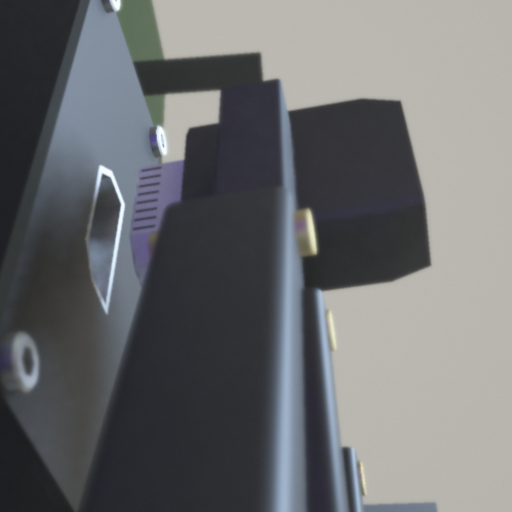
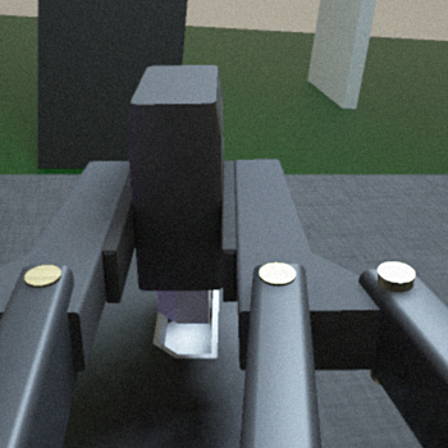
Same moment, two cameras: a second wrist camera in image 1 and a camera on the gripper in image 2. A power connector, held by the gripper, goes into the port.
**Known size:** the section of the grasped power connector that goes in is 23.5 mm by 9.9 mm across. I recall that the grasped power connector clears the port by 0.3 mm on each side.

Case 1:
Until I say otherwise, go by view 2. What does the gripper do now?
It's lined up and straight, so guide it straight in.
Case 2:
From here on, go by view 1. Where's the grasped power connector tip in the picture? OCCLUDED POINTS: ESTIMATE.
(142, 222)
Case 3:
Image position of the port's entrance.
(104, 229)
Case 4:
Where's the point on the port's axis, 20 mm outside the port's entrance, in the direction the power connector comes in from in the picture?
(225, 210)
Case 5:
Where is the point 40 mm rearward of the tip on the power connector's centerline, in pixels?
(392, 183)
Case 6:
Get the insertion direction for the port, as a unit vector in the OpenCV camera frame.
[-0.98, 0.15, 0.16]
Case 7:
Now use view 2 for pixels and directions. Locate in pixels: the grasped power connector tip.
(186, 288)
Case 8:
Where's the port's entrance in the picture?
(187, 315)
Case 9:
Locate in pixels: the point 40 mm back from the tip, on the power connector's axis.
(179, 101)
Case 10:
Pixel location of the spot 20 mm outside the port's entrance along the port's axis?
(184, 229)
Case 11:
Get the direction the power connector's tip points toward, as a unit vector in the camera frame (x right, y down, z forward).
[0.02, 0.94, 0.35]
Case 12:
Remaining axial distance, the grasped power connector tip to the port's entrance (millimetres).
6 mm
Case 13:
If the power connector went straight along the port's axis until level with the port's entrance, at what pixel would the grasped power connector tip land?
(187, 314)
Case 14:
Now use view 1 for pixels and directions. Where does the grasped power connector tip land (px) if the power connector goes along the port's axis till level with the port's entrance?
(104, 228)
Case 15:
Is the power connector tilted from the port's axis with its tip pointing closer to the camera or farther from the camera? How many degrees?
0.0 degrees
